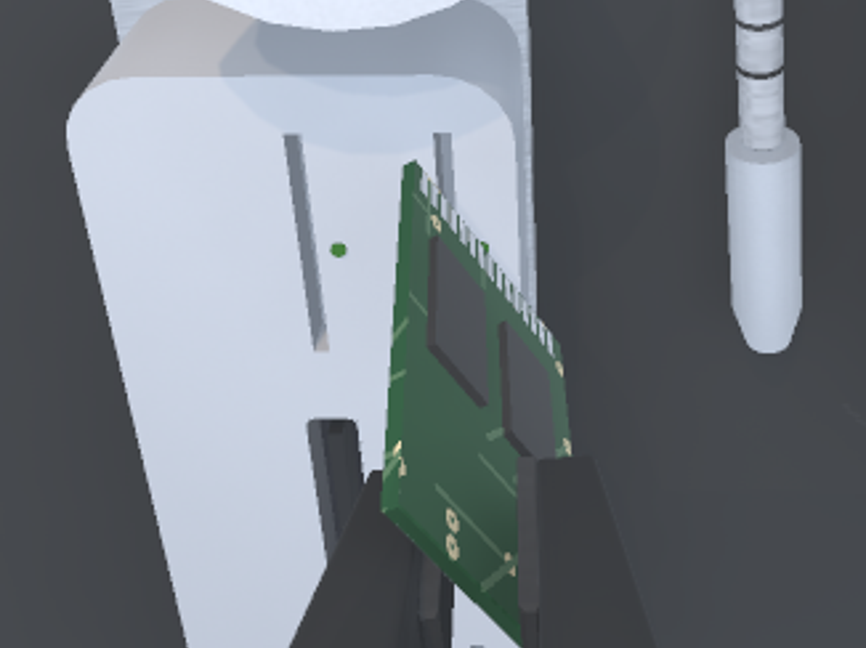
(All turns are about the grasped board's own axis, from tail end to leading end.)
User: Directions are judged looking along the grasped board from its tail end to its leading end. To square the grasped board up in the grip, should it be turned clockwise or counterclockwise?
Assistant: clockwise
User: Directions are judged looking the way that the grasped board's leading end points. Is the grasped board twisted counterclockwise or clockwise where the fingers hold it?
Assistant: counterclockwise
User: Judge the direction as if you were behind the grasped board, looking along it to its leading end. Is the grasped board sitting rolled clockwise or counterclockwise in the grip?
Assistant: counterclockwise
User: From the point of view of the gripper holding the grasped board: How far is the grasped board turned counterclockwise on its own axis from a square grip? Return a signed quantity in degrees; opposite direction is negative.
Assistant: 26
